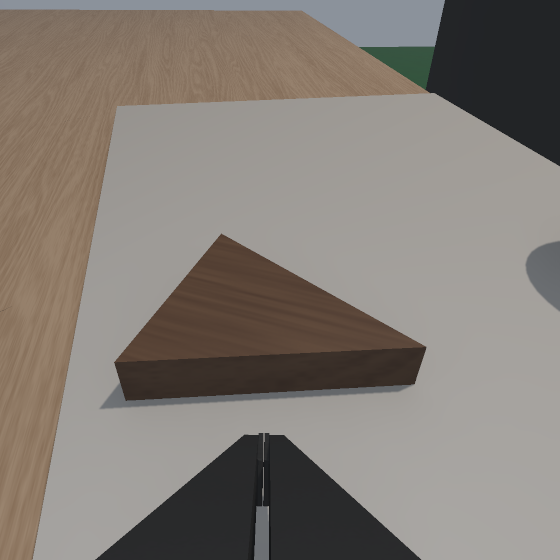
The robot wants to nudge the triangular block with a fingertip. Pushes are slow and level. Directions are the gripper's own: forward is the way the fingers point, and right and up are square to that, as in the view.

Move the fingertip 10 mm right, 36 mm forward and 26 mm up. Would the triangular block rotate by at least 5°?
Yes

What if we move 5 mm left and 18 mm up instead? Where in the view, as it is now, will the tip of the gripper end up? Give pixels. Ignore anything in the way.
[243, 381]

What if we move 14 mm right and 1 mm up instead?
[318, 450]
